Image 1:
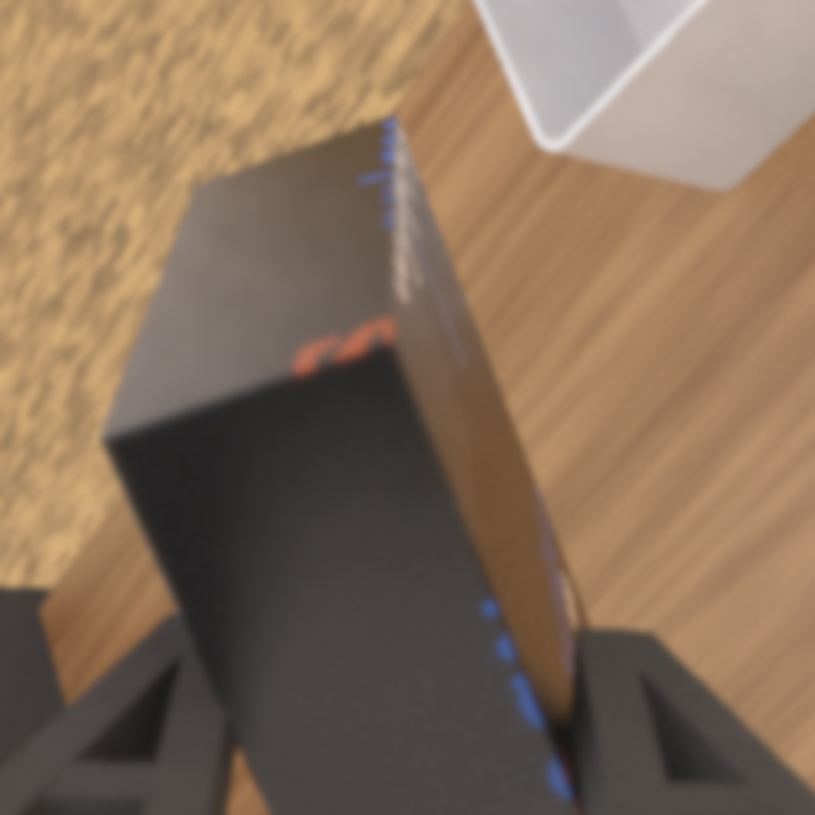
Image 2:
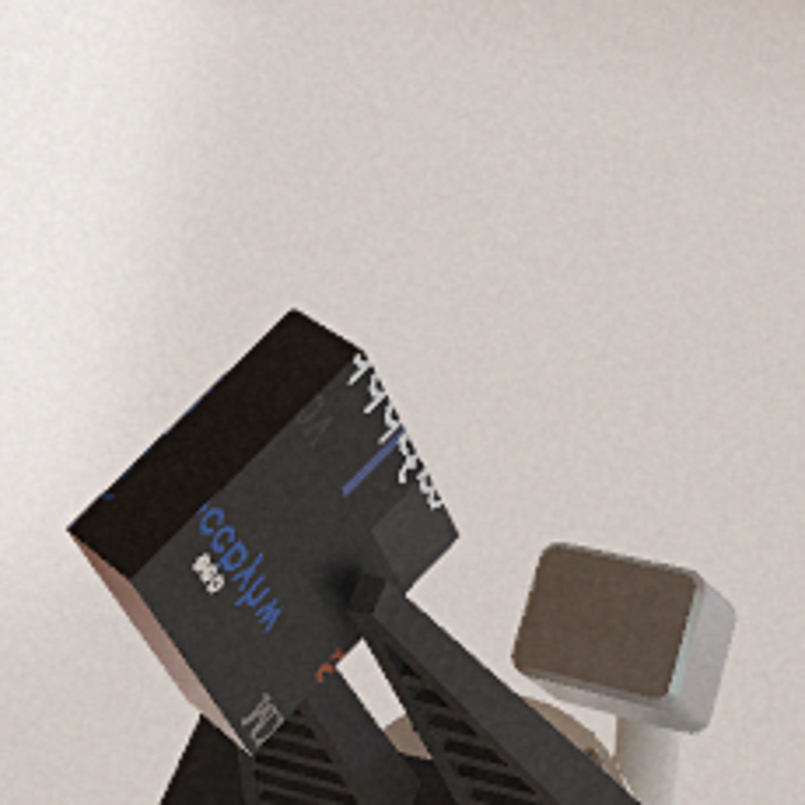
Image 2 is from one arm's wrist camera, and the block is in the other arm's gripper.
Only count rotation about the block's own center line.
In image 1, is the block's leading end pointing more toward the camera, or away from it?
Away
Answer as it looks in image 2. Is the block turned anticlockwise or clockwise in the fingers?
Clockwise
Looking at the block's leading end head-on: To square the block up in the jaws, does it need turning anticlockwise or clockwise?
Anticlockwise
